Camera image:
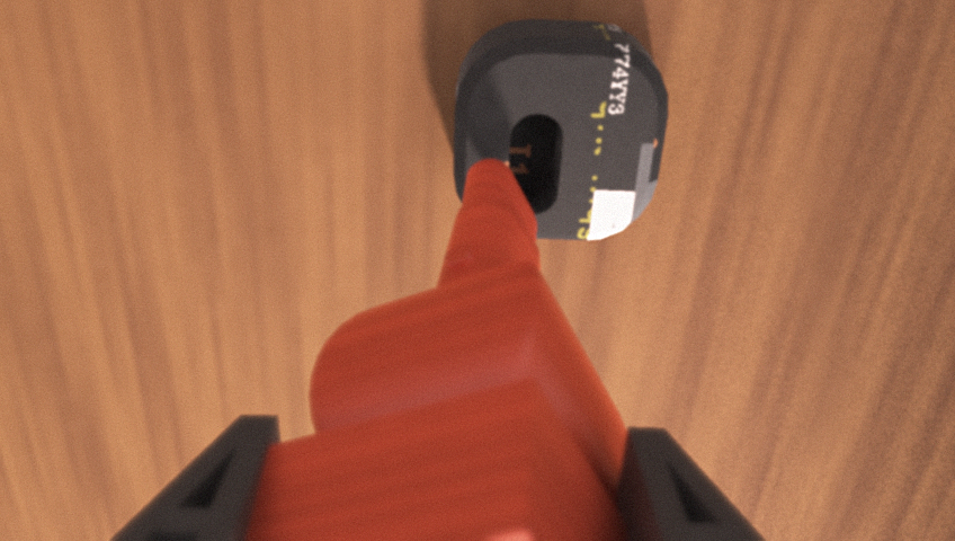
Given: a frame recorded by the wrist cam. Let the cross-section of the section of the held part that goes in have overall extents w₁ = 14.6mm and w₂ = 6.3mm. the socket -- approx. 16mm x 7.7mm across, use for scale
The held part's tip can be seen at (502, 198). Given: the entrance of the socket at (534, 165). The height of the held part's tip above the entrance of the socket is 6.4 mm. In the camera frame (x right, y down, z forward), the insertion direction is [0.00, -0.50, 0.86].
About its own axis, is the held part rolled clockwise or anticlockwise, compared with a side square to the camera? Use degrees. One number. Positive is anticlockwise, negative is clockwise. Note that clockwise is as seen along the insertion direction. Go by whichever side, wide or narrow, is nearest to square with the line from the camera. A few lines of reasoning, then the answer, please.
Across its tip, its midline runs from (483, 205) to (522, 192)
Square to the camera, that would run from (481, 196) to (523, 201)
So it's rolled about 30° anticlockwise
Final answer: +30

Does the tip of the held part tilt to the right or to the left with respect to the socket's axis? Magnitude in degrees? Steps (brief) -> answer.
Tip at (502, 198)
50 mm back along its center line: (468, 500)
If it were straight, that would be at (517, 441)
The difference has a component of 57.6 px to the left
At about 10.72 px/mm, that's 57.6 / 10.72 = 5.4 mm
Its tail end leans asin(5.4 / 50) = 6° that way, so its tip points to the right
Final answer: right, 6°

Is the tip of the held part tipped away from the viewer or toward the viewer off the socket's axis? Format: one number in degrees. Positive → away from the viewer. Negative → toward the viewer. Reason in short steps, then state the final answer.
If it were straight, the held part would be seen about 26° from end-on
It's seen about 35° from end-on
Its tail end leans 35 - 26 = 9° away from the viewer, so its tip points toward the viewer
Final answer: -9

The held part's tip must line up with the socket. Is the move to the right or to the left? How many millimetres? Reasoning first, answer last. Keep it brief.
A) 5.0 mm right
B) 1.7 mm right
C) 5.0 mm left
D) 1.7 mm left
Tip at (502, 198), socket at (534, 165)
Gap along the axis ≈ 6.4 mm
Pushed straight in, it lands at (501, 179)
Its miss has a component of 34.2 px to the left
Scale that way ≈ 6.81 px/mm
Offset = 34.2 / 6.81 = 5.0 mm
Final answer: A

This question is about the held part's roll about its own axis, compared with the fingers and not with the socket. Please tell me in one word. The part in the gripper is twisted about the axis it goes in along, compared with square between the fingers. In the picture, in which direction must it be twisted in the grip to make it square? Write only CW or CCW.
CW

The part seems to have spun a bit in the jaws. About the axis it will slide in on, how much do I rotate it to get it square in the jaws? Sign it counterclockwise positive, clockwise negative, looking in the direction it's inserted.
-28°

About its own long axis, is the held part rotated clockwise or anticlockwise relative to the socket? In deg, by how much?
anticlockwise, 28°

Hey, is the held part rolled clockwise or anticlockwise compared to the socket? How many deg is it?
anticlockwise, 28°

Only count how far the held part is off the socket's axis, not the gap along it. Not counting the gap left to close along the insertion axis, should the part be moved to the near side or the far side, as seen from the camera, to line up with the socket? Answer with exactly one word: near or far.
near

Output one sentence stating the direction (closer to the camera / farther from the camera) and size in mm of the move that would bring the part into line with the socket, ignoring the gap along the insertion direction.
Move it 1.6 mm closer to the camera.
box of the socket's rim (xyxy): [507, 114, 563, 214]
